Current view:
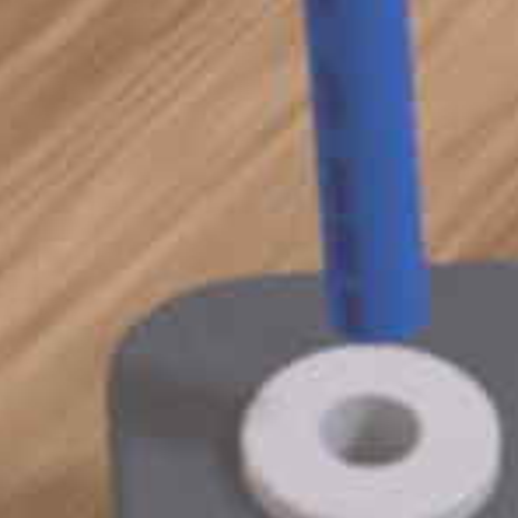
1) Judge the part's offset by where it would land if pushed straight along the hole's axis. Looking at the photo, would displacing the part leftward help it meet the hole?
Yes

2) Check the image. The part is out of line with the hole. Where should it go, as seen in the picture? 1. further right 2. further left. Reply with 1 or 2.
2

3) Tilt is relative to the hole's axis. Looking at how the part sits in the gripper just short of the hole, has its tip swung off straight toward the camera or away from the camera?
Its tip has swung 2° toward the camera.

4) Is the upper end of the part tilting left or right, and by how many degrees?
Left, 2 degrees

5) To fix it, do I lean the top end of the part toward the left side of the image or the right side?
Right side

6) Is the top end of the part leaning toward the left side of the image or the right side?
Left side
